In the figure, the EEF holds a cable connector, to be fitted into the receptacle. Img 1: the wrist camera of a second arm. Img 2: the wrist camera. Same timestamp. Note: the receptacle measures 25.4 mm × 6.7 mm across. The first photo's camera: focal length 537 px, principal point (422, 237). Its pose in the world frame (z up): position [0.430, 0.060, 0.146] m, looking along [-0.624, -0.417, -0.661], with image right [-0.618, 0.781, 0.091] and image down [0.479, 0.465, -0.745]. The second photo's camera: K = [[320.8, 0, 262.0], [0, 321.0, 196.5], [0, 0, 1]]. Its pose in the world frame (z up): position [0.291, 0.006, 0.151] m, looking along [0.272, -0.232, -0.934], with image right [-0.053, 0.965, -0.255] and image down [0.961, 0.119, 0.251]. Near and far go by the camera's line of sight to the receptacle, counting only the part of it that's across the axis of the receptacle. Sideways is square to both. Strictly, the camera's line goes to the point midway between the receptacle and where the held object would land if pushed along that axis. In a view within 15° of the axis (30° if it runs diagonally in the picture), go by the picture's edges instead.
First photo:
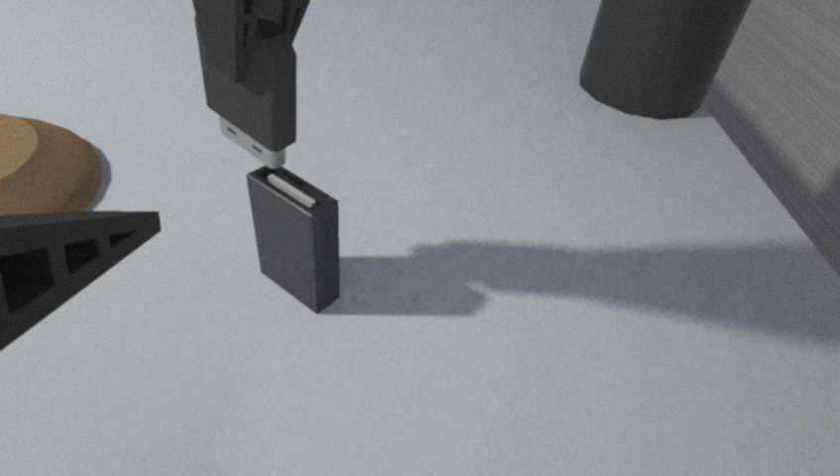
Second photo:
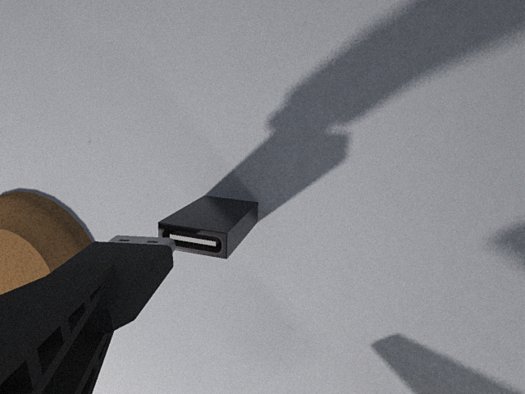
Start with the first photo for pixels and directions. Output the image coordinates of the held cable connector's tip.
(252, 146)
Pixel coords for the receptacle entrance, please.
(291, 186)
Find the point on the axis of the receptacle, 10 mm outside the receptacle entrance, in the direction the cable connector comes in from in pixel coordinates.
(288, 159)
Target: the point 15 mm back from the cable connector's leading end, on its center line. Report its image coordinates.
(250, 106)
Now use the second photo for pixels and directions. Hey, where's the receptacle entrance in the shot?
(191, 240)
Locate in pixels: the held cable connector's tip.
(144, 243)
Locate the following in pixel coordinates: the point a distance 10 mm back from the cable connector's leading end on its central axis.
(131, 256)
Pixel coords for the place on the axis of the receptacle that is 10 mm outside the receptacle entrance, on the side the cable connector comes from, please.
(178, 251)
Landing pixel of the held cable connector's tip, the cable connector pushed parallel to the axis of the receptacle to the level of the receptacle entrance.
(155, 236)
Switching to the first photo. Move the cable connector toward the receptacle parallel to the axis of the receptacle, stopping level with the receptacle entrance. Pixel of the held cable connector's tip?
(255, 166)
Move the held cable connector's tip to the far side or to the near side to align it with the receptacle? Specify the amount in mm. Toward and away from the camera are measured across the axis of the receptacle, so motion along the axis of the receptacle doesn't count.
12.5 mm to the near side
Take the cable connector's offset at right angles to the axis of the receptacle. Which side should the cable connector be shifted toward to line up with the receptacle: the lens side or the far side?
the lens side
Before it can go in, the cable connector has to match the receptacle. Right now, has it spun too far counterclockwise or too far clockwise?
counterclockwise
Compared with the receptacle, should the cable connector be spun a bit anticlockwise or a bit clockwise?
clockwise
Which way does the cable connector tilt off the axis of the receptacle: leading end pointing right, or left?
Left
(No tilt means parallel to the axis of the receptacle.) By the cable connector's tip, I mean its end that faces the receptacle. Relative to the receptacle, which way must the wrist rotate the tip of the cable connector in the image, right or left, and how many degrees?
Right, 3 degrees
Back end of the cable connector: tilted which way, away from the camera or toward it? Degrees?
Toward the camera, 8°
